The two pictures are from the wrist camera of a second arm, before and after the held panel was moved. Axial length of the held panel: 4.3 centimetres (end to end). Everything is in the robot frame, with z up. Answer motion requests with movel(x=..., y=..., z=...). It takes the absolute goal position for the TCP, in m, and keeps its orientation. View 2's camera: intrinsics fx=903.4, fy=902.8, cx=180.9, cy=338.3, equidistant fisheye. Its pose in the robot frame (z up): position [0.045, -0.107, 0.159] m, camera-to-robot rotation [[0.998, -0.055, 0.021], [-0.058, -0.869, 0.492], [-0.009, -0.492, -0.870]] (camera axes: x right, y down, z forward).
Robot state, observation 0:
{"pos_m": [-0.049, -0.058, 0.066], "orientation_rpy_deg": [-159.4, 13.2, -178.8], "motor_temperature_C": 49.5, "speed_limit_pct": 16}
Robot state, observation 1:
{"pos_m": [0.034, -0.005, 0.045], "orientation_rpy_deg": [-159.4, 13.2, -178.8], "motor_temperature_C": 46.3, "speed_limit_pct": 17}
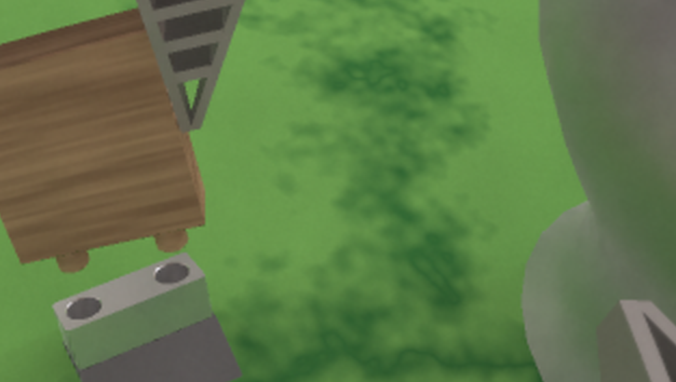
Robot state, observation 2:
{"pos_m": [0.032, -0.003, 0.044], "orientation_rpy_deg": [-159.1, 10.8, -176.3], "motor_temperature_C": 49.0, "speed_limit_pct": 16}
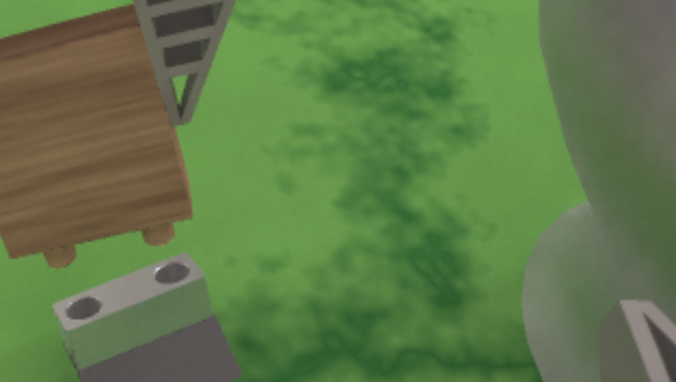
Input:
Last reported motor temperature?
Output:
49.0 C

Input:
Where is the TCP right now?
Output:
[0.032, -0.003, 0.044]

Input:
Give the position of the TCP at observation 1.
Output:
[0.034, -0.005, 0.045]
